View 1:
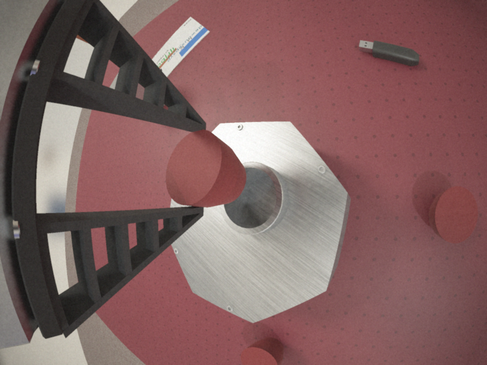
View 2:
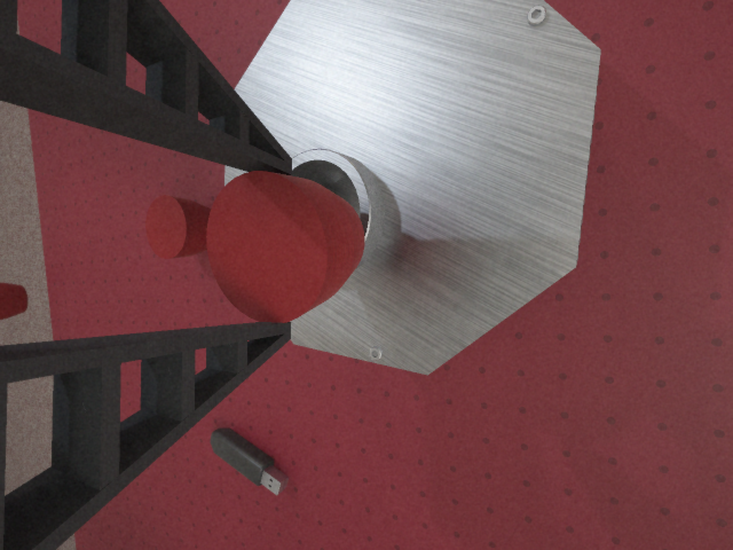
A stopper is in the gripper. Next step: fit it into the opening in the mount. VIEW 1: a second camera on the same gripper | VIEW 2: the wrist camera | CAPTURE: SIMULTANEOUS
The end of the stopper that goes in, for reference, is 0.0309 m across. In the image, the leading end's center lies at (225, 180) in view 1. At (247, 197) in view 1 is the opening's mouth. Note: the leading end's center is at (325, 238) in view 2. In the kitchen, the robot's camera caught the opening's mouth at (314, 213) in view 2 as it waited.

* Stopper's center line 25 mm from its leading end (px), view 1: (190, 166)
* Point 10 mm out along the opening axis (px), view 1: (237, 196)
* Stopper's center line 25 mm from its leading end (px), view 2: (262, 249)
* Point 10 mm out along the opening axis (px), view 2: (292, 211)
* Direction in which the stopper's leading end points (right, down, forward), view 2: [0.45, -0.18, 0.88]
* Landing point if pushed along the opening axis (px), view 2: (340, 238)
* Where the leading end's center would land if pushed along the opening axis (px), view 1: (234, 182)

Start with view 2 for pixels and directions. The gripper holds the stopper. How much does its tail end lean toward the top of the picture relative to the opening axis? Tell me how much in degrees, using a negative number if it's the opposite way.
-6

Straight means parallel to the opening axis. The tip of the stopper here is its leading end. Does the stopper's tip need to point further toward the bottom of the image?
Yes

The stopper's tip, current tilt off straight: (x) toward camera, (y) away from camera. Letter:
y

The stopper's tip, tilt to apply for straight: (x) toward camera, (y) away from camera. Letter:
x

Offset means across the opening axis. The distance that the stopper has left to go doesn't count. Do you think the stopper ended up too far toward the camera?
Yes

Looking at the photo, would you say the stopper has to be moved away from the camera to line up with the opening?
Yes

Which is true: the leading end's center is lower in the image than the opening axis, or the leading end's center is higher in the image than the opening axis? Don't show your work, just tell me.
Lower

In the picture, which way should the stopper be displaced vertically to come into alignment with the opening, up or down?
Up
